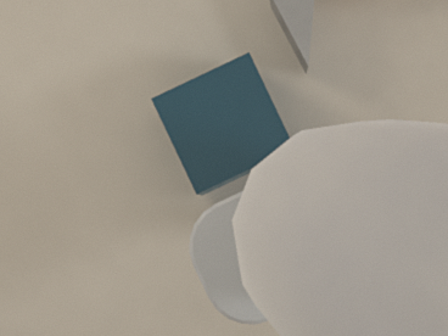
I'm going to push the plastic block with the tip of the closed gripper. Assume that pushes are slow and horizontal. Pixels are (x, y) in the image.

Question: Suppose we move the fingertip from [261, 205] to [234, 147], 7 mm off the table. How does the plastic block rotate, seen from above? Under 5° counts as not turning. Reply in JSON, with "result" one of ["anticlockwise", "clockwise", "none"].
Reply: {"result": "none"}
